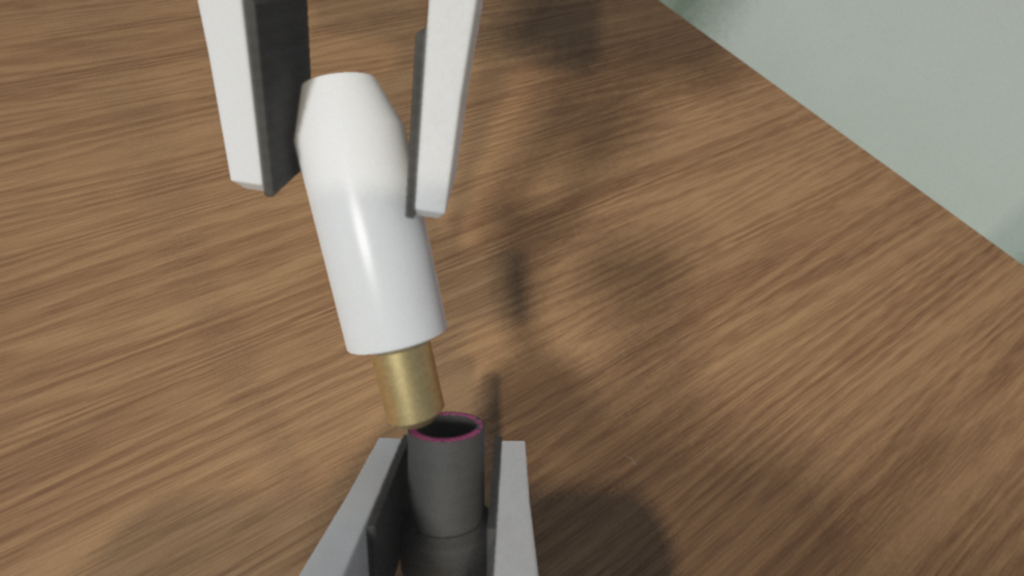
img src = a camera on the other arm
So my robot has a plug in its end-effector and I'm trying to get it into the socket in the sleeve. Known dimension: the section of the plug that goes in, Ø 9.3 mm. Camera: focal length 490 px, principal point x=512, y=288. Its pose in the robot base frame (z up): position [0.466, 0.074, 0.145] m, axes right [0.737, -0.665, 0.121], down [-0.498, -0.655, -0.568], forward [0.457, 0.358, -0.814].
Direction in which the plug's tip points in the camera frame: [0.18, 0.97, 0.18]
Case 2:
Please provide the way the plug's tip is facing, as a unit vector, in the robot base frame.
[-0.27, -0.69, -0.67]
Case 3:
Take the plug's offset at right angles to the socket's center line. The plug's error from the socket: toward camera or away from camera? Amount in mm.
Away from camera, 1.1 mm.
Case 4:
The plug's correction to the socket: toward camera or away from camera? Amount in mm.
Toward camera, 1.1 mm.
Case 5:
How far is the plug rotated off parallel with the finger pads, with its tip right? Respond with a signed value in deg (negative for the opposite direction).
19.3
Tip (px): x=417, y=419
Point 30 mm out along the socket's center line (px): x=445, y=236
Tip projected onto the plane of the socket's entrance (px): x=417, y=424
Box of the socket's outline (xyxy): [415, 414, 477, 438]
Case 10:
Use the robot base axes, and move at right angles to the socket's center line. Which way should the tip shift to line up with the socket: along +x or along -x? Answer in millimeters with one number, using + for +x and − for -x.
3.2
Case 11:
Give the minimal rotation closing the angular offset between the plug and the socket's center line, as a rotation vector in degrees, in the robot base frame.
[3, 7, -9]
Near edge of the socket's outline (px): x=447, y=438
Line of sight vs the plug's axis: 67.5°
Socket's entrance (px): x=446, y=425
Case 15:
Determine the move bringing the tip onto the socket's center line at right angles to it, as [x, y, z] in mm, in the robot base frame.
[3.2, -3.3, 0.8]
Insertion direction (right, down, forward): [-0.01, 0.99, 0.12]
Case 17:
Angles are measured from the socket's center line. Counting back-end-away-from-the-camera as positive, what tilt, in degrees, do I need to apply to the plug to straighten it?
1.5 degrees
